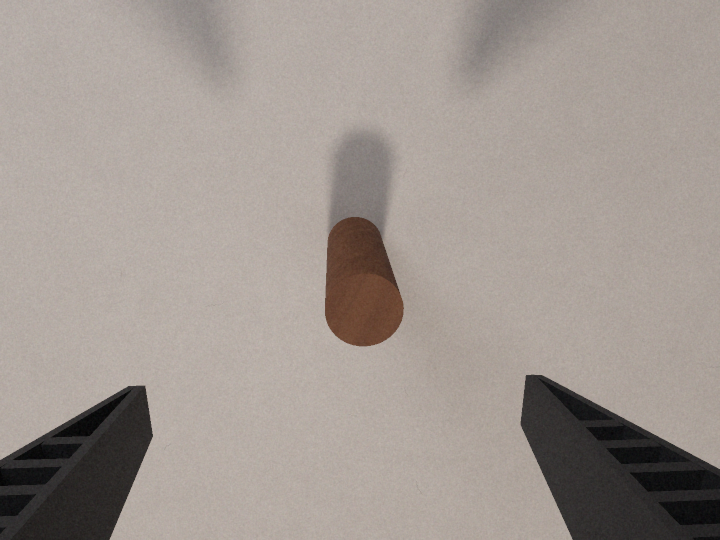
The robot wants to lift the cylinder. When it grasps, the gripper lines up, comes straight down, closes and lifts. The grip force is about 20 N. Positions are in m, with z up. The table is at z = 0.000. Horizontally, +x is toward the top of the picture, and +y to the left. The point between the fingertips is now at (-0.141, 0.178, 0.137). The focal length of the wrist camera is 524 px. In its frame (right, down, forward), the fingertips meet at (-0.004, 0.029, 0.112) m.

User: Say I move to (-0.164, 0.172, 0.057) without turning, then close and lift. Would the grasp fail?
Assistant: Yes.

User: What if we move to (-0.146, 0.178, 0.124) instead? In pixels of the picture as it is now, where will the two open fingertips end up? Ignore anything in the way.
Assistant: (170, 397) and (502, 387)

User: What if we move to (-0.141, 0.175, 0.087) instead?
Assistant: (214, 316) and (478, 310)

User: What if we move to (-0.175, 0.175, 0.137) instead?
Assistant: (179, 537) and (519, 524)

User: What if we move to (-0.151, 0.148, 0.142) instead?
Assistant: (290, 464) and (661, 452)

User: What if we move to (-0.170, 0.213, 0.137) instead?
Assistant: (5, 527) and (359, 513)

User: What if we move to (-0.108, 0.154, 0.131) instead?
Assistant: (256, 253) and (639, 247)

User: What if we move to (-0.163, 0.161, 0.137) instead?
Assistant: (235, 492) and (582, 480)
